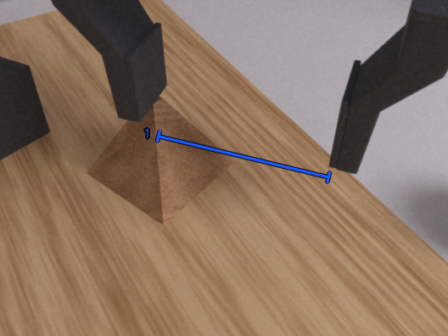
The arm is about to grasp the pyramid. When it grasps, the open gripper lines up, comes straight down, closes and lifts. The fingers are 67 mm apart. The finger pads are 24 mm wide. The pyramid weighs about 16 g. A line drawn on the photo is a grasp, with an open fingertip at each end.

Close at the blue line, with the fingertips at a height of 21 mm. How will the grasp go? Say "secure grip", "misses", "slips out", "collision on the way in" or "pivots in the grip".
collision on the way in
